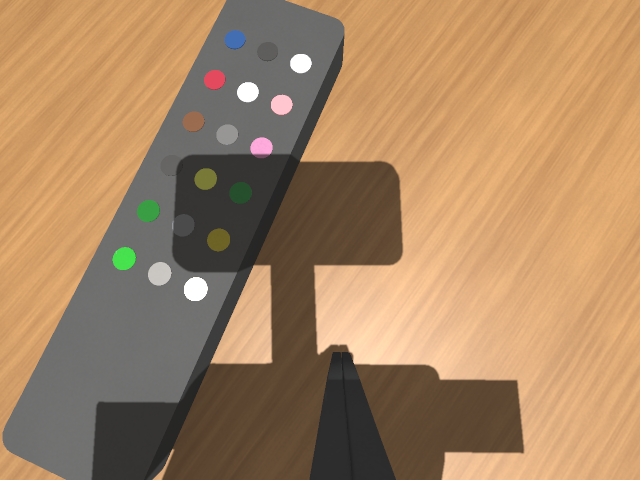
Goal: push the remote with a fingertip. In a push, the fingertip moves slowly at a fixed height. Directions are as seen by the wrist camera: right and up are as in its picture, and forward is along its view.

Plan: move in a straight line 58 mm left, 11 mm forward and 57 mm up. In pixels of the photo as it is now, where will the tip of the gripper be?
[171, 184]

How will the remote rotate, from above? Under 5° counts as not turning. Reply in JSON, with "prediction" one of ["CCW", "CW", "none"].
{"prediction": "none"}
